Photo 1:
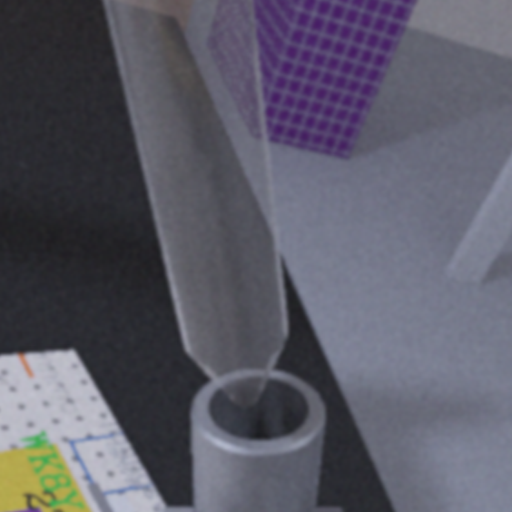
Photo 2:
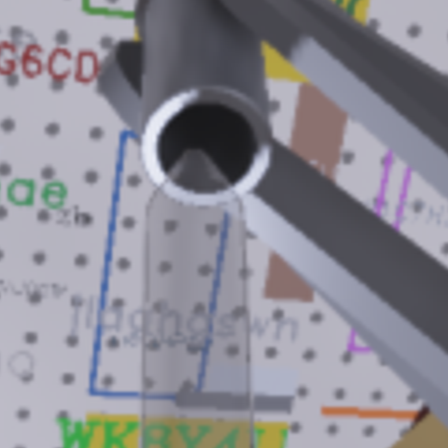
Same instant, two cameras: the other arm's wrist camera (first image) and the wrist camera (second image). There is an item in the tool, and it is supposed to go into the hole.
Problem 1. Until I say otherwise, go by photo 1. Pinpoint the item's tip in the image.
[246, 398]

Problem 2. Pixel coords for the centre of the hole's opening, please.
[258, 407]

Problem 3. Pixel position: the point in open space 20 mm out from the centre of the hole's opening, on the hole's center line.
[264, 250]

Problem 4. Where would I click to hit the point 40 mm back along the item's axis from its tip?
[186, 46]

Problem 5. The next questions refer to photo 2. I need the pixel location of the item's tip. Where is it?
[194, 158]

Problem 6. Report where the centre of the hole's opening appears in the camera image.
[206, 149]

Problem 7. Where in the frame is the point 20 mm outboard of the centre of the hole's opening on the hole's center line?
[208, 241]

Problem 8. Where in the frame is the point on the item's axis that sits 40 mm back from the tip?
[196, 423]

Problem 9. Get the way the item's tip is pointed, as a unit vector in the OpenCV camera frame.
[0.01, -0.77, 0.64]

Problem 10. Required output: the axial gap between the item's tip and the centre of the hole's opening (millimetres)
0.8 mm

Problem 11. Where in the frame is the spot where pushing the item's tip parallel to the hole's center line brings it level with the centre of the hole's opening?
[194, 154]

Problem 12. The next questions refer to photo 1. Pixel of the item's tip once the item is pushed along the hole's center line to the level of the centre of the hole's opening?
[246, 403]

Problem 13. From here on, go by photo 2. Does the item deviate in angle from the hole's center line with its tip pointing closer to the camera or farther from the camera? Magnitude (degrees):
Closer, 10.4 deg

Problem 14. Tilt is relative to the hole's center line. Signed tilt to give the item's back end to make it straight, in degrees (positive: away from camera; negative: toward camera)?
-10.4°

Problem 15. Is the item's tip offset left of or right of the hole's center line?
Left

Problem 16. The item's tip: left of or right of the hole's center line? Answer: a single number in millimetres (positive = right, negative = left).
-1.4

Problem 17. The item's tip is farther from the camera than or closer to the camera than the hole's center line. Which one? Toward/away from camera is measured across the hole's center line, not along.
Farther
